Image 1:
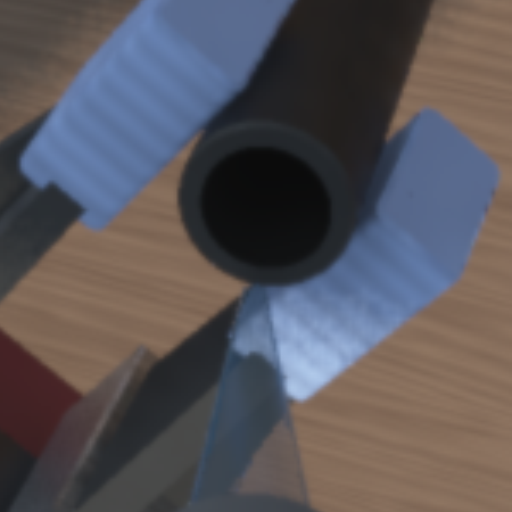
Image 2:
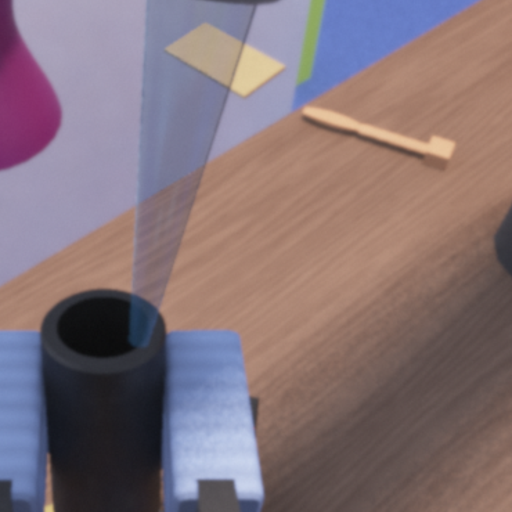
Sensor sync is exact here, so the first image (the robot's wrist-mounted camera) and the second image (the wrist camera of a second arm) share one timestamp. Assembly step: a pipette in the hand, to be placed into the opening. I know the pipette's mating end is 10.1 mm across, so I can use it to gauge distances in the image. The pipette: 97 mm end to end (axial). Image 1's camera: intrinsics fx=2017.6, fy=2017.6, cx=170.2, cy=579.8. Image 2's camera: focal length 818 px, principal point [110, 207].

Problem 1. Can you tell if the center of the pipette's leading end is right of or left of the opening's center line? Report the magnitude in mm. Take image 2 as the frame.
Right, 4 mm
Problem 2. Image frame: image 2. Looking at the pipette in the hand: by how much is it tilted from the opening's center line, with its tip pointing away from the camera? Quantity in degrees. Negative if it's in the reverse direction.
-7
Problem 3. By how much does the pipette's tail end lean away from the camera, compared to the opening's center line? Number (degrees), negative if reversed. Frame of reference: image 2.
+7
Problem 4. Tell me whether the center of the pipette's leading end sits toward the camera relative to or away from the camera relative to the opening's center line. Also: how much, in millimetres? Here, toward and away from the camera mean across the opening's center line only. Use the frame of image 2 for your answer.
Toward, 5 mm
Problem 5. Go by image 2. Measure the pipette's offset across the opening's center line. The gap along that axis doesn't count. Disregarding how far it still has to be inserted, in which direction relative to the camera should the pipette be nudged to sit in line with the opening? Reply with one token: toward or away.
away
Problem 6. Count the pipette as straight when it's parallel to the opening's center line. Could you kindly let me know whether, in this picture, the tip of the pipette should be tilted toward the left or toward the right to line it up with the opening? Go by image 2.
The tip should be tilted toward the right.
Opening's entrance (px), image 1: [265, 208]
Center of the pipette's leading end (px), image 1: [254, 294]
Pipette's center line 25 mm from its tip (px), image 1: [251, 466]
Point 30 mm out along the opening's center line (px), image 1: [181, 405]
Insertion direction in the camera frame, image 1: [0.23, -0.59, 0.77]
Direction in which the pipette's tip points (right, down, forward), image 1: [0.04, -0.61, 0.79]
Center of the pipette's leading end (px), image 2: [138, 341]
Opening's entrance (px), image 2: [103, 325]
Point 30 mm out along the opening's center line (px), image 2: [98, 87]
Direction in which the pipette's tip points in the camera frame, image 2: [-0.14, 0.89, 0.43]
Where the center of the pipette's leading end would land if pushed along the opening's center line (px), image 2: [138, 357]
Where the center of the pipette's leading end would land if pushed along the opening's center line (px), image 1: [259, 280]
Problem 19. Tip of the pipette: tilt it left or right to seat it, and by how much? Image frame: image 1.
Right by 10°
